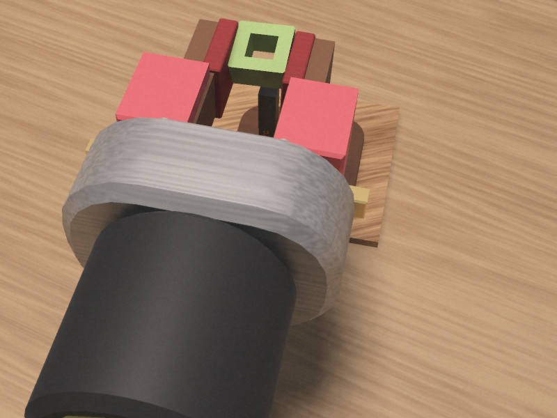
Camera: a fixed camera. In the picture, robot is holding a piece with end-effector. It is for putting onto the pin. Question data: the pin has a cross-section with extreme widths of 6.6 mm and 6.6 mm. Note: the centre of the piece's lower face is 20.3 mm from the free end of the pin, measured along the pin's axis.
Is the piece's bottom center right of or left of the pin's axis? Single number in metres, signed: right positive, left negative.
-0.0015
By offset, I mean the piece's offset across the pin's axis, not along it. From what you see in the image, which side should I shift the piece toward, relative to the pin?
The right
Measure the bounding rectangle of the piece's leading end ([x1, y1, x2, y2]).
[231, 38, 297, 90]
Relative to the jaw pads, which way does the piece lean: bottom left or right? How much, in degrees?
4.4° right
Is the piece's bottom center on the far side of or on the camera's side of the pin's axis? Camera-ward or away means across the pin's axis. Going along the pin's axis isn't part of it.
camera's side
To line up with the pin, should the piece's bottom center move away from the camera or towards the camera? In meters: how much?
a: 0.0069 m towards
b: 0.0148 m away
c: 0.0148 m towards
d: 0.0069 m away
d
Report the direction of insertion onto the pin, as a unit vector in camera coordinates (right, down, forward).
[-0.01, 0.57, 0.82]
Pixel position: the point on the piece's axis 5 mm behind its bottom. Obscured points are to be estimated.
[263, 54]
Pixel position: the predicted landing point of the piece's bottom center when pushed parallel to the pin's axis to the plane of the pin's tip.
[264, 103]
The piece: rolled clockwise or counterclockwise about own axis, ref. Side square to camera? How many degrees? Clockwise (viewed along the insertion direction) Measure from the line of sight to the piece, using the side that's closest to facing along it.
19.1° clockwise
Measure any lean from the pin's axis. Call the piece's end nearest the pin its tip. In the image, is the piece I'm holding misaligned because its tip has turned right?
Yes
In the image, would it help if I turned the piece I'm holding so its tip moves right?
No
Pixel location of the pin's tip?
[268, 89]
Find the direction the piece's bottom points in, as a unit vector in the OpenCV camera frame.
[0.08, 0.44, 0.90]
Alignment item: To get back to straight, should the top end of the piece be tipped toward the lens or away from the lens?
The top end should be tipped 8.5° away from the lens.
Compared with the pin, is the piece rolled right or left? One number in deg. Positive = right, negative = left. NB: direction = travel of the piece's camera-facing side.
0.0
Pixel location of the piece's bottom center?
[264, 63]
